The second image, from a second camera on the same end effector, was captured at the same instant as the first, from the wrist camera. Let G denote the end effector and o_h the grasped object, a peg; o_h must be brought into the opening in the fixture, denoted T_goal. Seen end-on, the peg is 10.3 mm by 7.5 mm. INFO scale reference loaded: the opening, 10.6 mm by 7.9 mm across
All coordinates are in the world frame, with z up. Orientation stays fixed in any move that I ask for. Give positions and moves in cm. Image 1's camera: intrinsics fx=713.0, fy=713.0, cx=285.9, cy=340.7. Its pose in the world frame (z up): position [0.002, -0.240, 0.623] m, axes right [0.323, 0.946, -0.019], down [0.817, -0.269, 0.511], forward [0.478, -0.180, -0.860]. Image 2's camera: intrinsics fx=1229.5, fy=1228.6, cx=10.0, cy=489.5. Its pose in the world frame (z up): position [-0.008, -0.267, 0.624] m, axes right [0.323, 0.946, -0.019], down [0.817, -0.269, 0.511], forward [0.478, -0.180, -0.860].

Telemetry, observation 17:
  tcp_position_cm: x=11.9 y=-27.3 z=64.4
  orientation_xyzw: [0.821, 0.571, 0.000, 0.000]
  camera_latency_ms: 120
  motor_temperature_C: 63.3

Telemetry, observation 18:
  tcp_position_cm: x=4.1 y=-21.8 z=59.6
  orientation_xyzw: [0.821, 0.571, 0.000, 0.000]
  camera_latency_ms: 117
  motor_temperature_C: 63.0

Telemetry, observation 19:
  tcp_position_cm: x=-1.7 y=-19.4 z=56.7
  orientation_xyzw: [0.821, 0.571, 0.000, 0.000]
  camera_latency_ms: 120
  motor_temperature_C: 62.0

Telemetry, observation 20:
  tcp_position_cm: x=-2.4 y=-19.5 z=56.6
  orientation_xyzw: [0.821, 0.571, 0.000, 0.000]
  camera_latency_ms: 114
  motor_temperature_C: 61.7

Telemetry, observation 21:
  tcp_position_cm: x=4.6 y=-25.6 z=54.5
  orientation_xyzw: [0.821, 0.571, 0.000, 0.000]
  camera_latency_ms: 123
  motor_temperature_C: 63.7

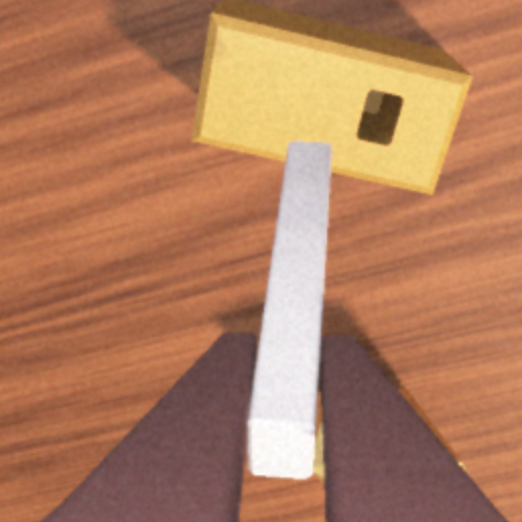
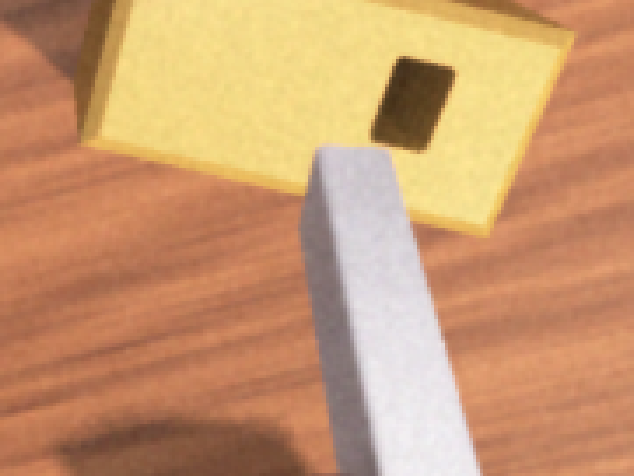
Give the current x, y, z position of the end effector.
x=4.6 y=-25.6 z=54.5
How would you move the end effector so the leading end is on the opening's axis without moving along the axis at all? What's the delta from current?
x=0.4 y=1.5 z=0.0
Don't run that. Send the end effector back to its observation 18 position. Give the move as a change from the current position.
x=-0.5 y=3.8 z=5.1
